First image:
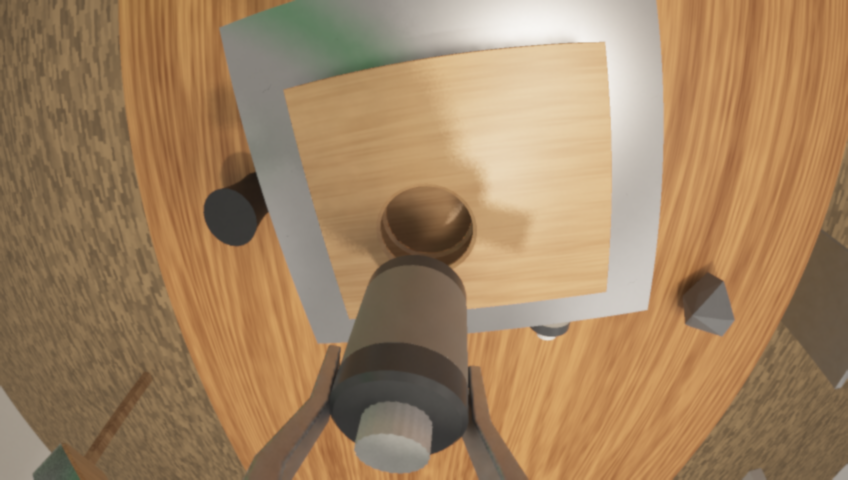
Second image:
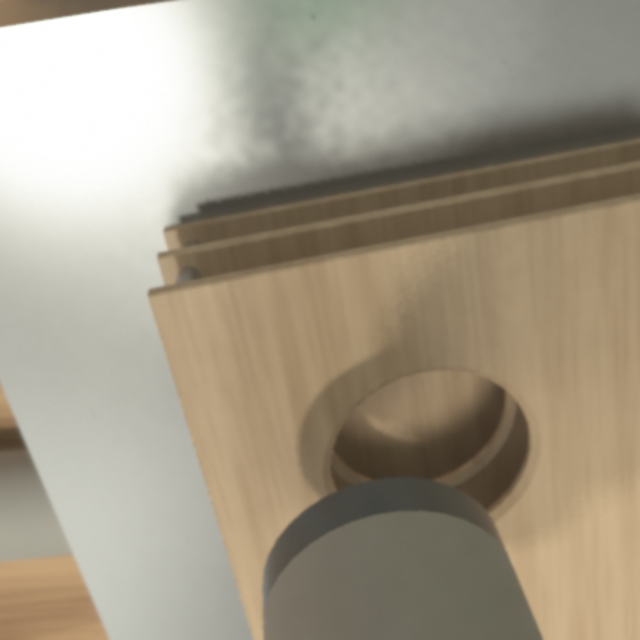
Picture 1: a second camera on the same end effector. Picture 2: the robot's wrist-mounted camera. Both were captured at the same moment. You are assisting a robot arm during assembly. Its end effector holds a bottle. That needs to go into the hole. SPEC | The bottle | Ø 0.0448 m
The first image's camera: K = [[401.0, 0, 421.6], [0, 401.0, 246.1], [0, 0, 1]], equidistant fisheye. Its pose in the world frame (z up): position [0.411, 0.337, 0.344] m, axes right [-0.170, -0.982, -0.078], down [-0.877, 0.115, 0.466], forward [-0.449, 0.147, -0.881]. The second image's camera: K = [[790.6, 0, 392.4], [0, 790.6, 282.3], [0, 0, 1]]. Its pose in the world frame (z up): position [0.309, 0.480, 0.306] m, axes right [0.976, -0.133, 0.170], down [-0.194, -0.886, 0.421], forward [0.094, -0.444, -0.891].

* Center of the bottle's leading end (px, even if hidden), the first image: (416, 296)
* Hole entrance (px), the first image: (426, 231)
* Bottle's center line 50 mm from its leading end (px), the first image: (403, 376)
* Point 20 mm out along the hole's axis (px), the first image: (423, 250)
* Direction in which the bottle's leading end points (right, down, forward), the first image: [0.08, -0.47, 0.88]
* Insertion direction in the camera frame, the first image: [0.08, -0.47, 0.88]
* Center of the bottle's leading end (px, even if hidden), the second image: (383, 566)
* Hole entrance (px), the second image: (434, 462)
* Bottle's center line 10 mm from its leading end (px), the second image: (392, 609)
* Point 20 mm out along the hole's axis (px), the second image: (455, 523)
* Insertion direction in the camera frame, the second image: [-0.17, -0.42, 0.89]
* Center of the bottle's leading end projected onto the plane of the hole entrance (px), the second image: (360, 460)
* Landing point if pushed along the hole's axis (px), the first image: (422, 261)
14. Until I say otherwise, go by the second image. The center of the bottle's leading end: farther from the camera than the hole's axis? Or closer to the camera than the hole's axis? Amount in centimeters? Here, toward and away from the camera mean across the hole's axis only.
Closer, 0.63 cm
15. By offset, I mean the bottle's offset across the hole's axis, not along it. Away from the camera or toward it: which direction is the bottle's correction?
Away from the camera.
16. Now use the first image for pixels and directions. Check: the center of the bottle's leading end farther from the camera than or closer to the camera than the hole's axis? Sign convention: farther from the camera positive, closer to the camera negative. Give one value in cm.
1.69
